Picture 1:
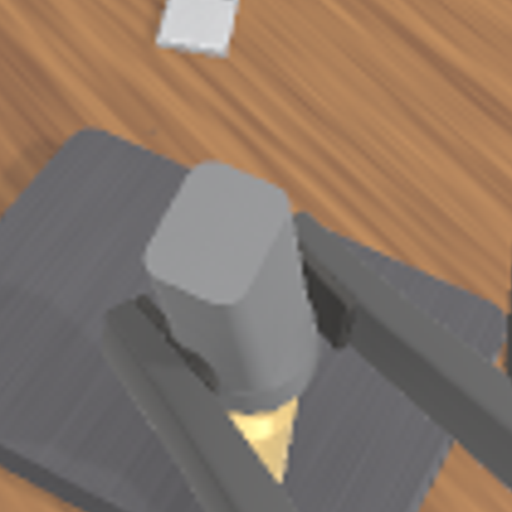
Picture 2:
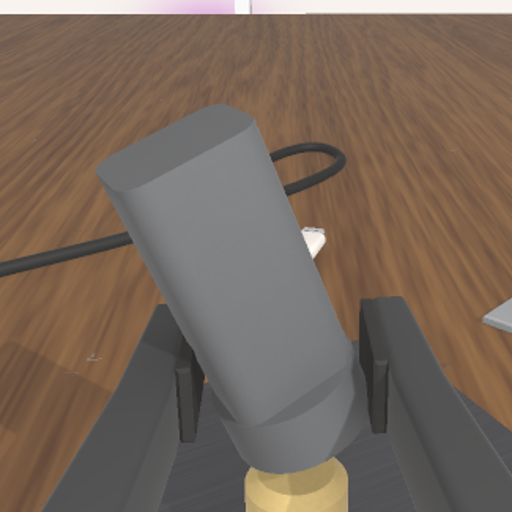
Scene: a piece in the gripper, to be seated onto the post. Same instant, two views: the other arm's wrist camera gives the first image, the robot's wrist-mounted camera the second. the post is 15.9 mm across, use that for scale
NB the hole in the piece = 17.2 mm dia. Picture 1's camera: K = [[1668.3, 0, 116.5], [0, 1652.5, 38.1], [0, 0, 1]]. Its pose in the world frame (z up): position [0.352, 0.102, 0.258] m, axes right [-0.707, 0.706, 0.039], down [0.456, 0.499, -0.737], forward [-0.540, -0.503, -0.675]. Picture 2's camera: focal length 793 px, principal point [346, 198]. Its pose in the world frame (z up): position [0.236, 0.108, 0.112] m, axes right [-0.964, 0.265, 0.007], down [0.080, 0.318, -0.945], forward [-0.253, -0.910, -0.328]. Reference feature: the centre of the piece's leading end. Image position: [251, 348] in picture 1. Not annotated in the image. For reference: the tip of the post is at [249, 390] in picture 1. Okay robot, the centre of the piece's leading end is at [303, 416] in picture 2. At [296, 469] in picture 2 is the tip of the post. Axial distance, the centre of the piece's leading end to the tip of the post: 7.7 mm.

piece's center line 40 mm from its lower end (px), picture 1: [223, 254]
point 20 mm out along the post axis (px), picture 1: [261, 314]
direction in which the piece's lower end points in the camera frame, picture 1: [0.16, 0.50, 0.85]
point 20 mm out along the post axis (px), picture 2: [294, 354]
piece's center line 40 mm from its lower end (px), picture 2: [199, 198]
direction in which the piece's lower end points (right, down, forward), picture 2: [0.31, 0.83, 0.46]
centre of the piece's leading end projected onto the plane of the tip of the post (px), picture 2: [304, 458]
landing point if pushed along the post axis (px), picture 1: [246, 377]
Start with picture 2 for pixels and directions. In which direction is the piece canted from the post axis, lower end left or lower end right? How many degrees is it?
right, 19.3 degrees
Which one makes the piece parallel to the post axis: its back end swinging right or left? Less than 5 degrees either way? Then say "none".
right
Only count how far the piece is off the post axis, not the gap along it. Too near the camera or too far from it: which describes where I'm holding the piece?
Too far from it.
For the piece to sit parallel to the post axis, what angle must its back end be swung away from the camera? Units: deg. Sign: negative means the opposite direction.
8.3
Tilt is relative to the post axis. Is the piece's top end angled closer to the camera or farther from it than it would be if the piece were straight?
It's angled closer to the camera.
